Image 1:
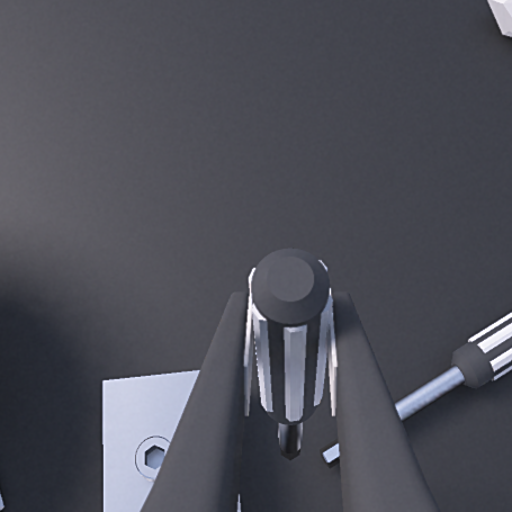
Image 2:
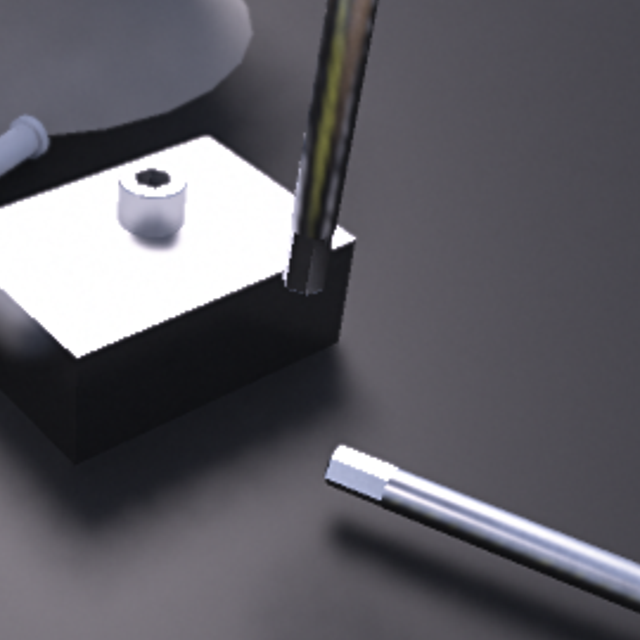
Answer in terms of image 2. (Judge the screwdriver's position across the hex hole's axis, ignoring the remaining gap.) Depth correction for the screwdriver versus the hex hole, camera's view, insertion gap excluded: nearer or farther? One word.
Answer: farther
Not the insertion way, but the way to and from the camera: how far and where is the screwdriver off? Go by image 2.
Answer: 32.9 mm too close to the camera
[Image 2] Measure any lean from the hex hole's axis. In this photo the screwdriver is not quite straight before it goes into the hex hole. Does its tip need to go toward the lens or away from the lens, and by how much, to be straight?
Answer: Away from the lens, 5°
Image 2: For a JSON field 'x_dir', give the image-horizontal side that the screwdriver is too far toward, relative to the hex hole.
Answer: right
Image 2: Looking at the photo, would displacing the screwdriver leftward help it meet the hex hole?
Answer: Yes
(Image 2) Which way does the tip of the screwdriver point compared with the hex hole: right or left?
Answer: Left
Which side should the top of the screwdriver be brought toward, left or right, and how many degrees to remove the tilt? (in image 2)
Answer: Left, 2°
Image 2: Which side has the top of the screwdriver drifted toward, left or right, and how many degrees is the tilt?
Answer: Right, 2°
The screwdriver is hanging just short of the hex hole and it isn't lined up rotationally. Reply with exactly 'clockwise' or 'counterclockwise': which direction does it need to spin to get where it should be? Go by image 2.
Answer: counterclockwise
